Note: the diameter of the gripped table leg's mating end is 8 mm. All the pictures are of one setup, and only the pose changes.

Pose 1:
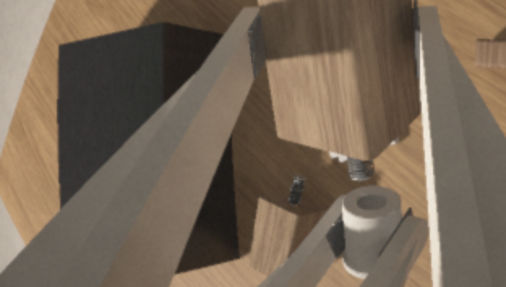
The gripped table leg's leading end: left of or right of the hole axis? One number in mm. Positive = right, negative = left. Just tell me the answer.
-2.3
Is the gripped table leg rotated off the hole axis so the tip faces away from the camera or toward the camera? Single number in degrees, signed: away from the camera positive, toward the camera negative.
3
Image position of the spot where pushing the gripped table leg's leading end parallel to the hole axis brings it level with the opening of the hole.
(364, 206)

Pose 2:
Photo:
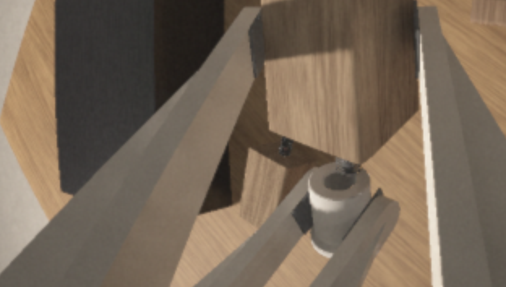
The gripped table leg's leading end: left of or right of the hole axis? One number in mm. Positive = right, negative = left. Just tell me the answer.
3.2
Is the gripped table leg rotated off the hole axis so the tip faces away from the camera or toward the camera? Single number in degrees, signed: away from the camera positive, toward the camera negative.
0
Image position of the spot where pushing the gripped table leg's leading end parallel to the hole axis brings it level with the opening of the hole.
(349, 170)

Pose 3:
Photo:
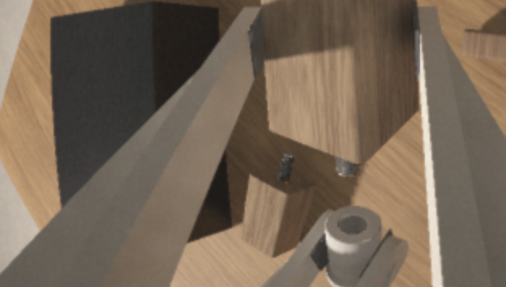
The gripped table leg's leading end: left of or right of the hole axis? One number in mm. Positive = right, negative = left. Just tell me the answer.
0.0
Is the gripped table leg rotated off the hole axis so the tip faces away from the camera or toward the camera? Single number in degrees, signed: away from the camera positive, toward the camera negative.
0
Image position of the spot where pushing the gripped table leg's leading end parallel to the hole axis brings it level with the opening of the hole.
(353, 223)

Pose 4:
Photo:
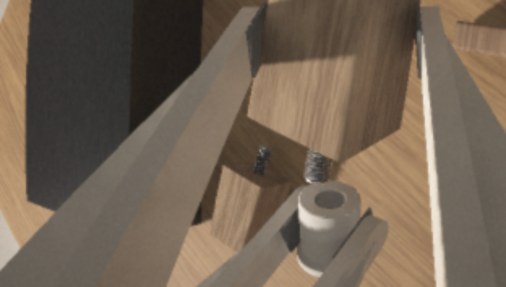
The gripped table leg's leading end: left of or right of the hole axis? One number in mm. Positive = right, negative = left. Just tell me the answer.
-3.7
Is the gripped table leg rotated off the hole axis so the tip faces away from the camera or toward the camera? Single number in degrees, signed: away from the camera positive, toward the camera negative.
-5
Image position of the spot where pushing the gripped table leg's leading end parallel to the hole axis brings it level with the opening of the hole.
(317, 195)

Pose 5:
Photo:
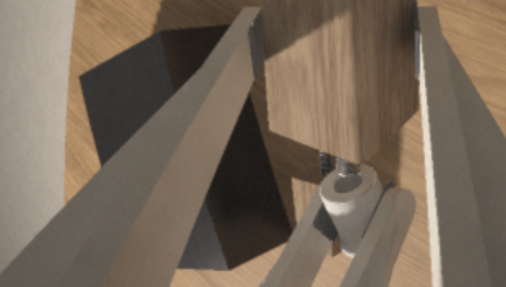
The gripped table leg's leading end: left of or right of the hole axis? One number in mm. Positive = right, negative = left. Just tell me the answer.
2.0
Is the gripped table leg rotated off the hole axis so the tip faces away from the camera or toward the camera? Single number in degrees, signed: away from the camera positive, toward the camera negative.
5
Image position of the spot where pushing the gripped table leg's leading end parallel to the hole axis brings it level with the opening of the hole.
(352, 178)

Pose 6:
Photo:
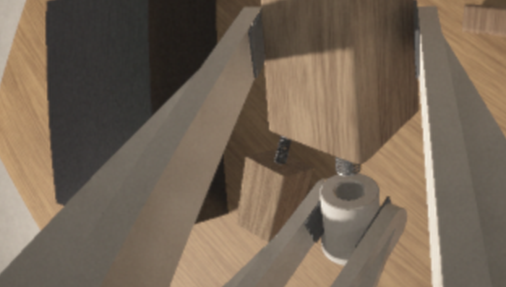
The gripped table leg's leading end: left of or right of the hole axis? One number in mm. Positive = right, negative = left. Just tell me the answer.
0.3
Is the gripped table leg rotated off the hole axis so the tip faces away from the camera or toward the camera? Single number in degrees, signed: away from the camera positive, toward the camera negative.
0
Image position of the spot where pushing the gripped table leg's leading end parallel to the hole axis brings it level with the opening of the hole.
(350, 190)

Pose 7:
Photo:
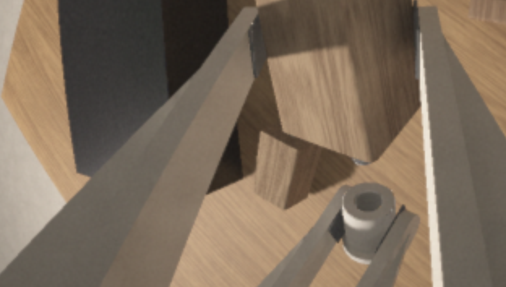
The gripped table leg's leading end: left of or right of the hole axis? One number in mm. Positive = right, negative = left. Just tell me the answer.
-0.2
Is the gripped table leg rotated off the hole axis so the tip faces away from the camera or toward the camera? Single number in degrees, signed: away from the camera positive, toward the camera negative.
-1
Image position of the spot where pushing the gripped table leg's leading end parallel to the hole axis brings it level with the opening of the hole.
(368, 209)

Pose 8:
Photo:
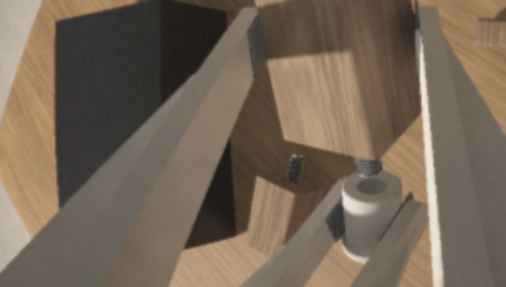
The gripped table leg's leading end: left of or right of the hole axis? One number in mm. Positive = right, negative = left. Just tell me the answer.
-0.3
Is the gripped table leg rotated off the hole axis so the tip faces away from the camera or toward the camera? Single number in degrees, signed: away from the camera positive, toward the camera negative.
2
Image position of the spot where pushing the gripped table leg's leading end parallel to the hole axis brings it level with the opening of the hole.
(371, 188)
